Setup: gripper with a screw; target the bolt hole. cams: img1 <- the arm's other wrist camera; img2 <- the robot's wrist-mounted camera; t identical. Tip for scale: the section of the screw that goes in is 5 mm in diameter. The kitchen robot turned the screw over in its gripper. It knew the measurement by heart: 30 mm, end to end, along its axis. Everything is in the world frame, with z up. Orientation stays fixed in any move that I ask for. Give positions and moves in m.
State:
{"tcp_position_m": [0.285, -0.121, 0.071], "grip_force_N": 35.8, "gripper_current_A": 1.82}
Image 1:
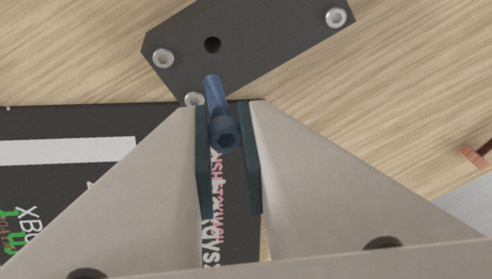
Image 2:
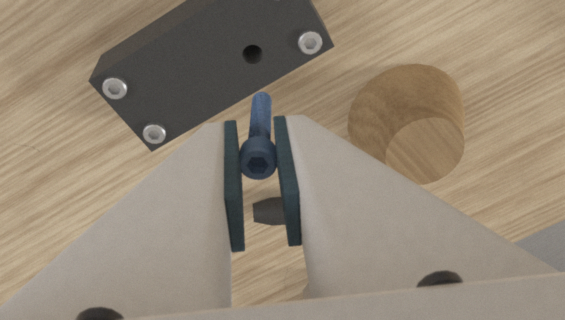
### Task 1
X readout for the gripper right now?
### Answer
0.285 m
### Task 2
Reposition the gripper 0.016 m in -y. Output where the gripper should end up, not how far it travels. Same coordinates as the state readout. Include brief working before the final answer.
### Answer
Now at [0.285, -0.121, 0.071]
Move by [0.000, -0.016, 0.000]
x: 0.285 + 0.000 = 0.285
y: -0.121 - 0.016 = -0.137
z: 0.071 + 0.000 = 0.071
Answer: [0.285, -0.137, 0.071]
